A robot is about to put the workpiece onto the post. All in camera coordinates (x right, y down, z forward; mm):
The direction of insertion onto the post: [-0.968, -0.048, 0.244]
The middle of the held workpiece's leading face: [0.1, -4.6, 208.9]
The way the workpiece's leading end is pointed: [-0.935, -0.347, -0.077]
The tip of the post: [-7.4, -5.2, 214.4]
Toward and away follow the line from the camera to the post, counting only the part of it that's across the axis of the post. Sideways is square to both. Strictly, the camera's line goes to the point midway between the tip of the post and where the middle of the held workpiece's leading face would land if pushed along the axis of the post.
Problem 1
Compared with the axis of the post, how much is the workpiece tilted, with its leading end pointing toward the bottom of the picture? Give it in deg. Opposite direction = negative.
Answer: -18
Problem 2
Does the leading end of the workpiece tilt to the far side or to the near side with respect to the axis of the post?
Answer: near side
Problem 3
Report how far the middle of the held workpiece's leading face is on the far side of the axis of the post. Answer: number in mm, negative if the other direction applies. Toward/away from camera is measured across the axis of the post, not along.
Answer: -3.5
